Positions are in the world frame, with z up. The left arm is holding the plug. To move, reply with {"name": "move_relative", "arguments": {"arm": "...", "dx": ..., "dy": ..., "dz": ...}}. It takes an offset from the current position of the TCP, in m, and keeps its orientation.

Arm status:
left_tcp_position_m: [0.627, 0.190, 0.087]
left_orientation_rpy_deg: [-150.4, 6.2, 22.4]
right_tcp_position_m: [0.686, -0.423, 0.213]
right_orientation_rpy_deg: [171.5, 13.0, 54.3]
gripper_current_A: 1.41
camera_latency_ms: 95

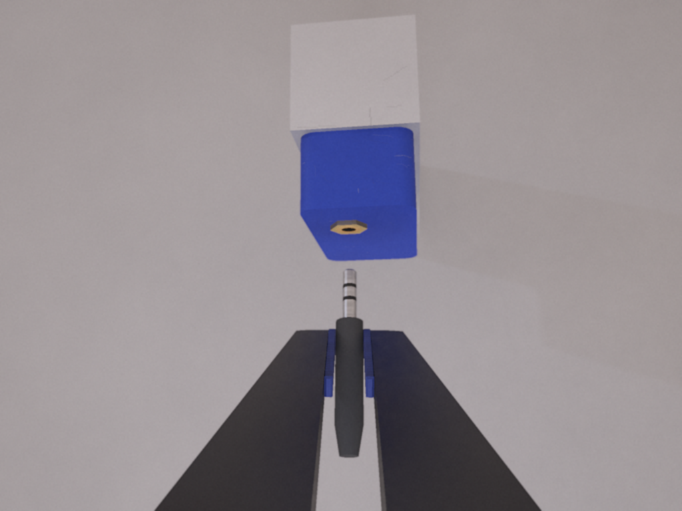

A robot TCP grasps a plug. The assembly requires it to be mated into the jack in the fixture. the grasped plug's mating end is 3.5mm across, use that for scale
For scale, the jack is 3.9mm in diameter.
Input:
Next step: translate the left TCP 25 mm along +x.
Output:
{"name": "move_relative", "arguments": {"arm": "left", "dx": 0.025, "dy": 0.000, "dz": 0.000}}
